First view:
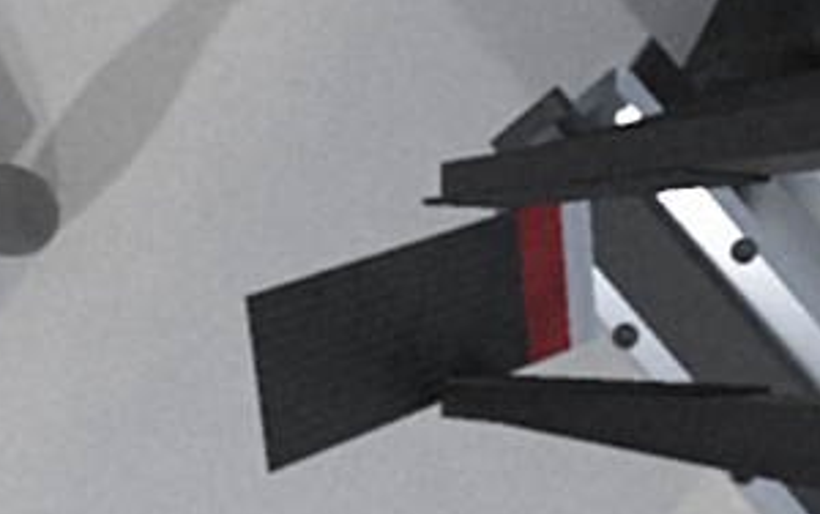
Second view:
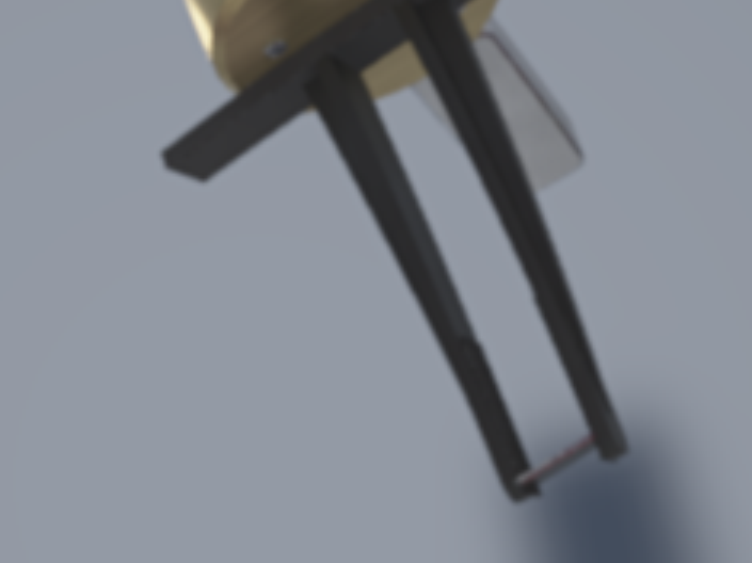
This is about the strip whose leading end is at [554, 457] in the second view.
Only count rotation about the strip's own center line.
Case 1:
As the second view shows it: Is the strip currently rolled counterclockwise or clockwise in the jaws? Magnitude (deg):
8° counterclockwise
